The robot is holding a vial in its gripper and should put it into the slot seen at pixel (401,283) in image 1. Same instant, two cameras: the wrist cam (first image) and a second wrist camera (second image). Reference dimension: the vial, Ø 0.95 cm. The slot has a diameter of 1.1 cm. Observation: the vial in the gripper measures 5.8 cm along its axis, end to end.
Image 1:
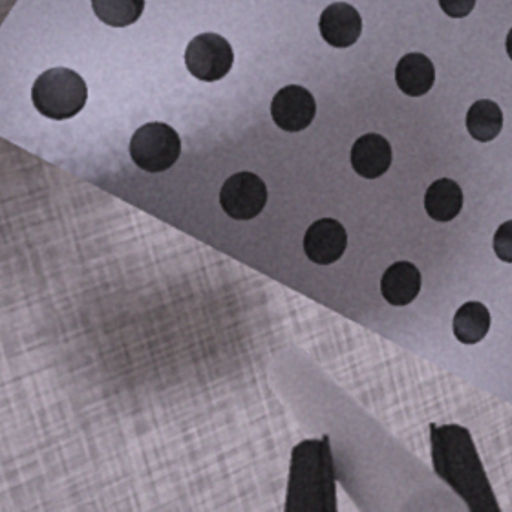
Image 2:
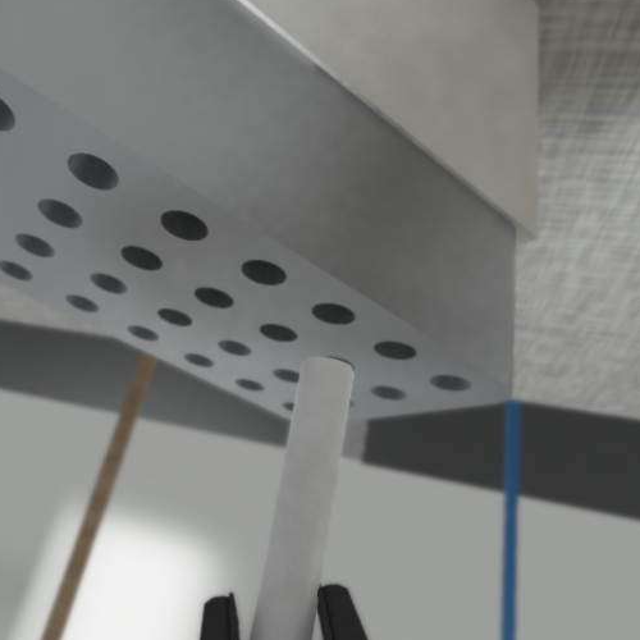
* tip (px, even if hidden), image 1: [290, 371]
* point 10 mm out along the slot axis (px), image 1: [420, 296]
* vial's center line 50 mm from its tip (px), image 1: [401, 498]
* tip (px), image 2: [328, 364]
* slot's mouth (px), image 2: [184, 226]
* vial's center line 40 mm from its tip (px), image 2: [287, 602]
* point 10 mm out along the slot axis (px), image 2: [170, 263]
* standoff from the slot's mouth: 25.7 mm
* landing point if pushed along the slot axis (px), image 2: [349, 250]
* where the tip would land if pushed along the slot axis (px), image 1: [256, 324]

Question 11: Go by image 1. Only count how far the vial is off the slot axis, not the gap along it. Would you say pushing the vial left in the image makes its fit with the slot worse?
Yes

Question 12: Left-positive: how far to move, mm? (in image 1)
-35.5 mm

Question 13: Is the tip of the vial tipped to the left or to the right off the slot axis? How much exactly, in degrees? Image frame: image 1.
right, 1°

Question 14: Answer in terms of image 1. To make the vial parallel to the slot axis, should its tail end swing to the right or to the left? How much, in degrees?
right, 1°

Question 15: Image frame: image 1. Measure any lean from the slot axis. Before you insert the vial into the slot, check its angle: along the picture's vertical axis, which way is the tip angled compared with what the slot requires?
Down

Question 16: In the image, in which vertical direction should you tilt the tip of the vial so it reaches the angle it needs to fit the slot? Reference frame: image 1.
Up

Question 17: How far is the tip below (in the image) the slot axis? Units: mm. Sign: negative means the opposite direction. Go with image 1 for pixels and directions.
+5.7
